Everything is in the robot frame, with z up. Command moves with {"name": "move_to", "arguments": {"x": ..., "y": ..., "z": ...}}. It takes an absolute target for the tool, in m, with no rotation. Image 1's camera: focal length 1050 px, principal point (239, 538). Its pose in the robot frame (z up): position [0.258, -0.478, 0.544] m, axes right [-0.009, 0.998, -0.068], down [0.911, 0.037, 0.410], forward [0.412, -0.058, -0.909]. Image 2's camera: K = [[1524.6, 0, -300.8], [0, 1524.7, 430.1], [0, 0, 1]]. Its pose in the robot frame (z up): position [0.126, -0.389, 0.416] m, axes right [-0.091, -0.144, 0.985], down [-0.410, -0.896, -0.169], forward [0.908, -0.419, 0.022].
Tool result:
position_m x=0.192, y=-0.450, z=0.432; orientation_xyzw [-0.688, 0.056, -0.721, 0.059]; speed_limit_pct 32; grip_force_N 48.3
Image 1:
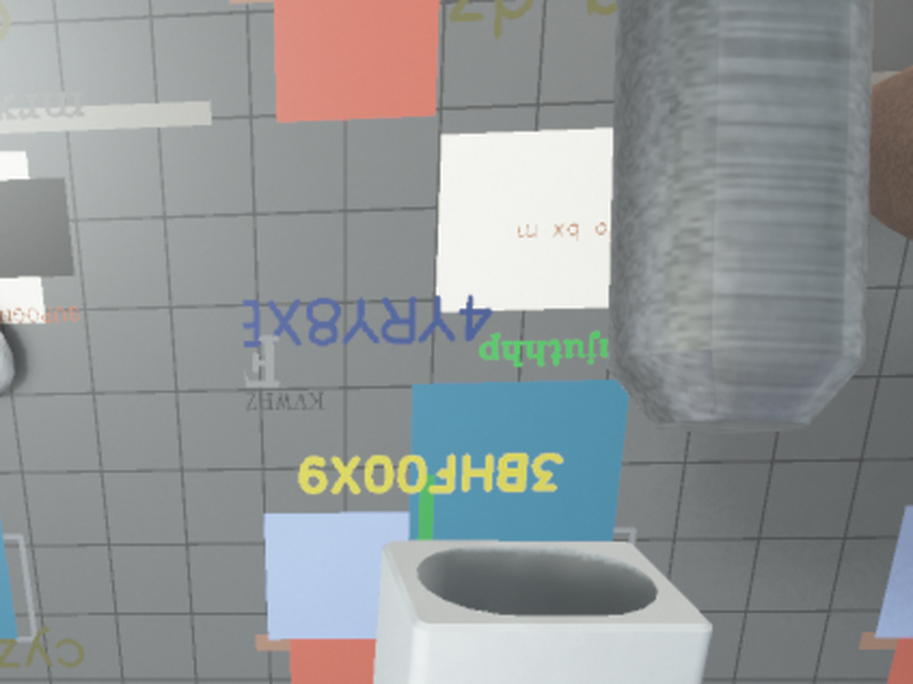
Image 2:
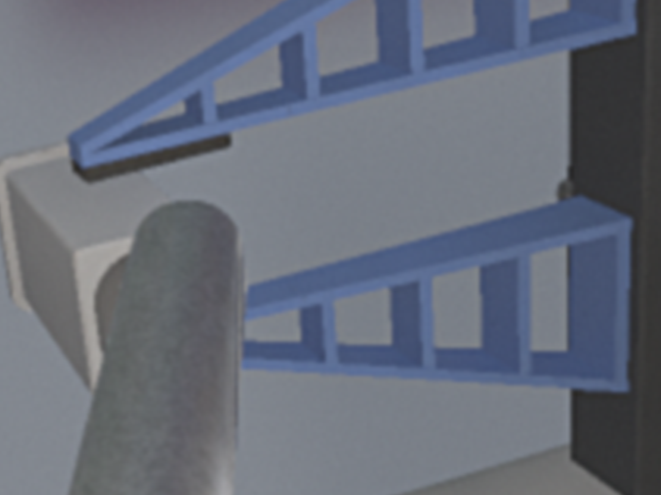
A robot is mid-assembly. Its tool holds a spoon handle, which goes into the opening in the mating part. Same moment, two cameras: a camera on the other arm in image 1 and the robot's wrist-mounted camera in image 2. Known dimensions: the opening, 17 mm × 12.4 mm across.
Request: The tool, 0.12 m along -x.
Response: {"name": "move_to", "arguments": {"x": 0.072, "y": -0.450, "z": 0.432}}
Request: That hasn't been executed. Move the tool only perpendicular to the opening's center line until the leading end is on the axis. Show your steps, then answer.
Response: Now at x=0.192, y=-0.450, z=0.432
Move by x=0.000, y=-0.011, z=-0.001
x: 0.192 + 0.000 = 0.192
y: -0.450 - 0.011 = -0.461
z: 0.432 - 0.001 = 0.431
So: {"name": "move_to", "arguments": {"x": 0.192, "y": -0.461, "z": 0.431}}
